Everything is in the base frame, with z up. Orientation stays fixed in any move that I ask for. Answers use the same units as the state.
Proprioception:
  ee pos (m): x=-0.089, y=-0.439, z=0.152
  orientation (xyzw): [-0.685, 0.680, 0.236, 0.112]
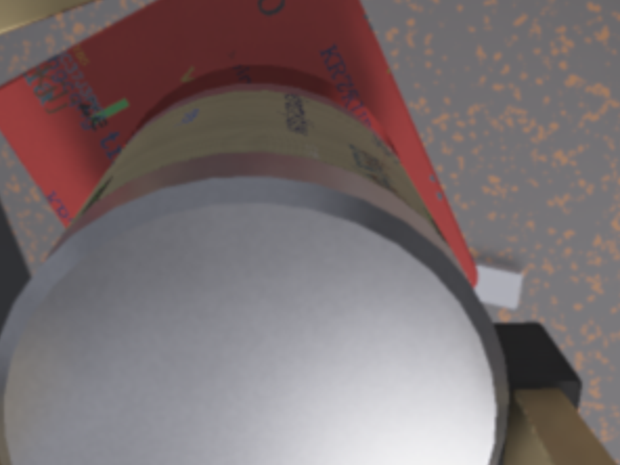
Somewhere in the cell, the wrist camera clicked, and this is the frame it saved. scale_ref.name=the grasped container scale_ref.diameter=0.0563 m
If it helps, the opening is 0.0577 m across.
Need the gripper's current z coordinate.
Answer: 0.152
